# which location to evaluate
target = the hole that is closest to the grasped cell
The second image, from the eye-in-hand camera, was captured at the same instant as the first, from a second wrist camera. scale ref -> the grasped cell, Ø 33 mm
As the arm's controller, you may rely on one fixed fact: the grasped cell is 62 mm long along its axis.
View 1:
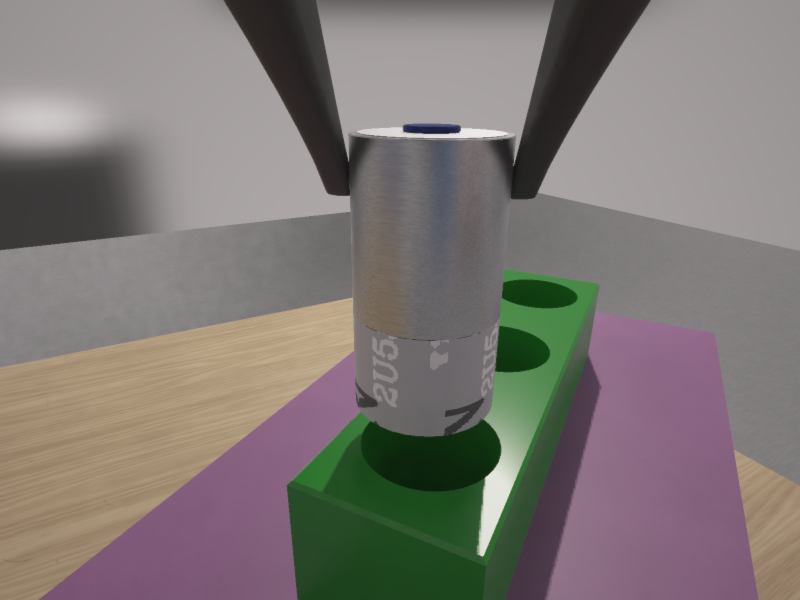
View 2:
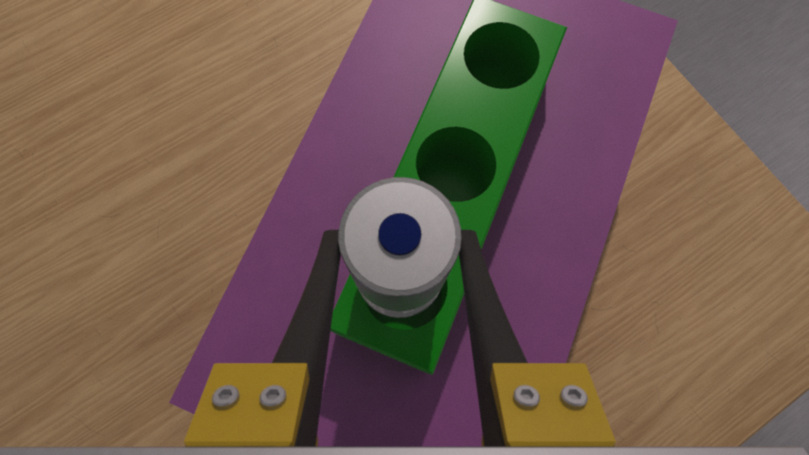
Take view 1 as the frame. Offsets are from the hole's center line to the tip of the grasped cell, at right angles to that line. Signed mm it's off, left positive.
2.1 mm

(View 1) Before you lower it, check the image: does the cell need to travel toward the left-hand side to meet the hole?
No

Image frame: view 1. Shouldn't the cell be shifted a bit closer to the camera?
Yes

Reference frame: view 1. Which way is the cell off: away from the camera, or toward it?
away

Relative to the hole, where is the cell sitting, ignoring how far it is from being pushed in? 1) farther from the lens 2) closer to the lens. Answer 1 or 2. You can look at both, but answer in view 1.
1
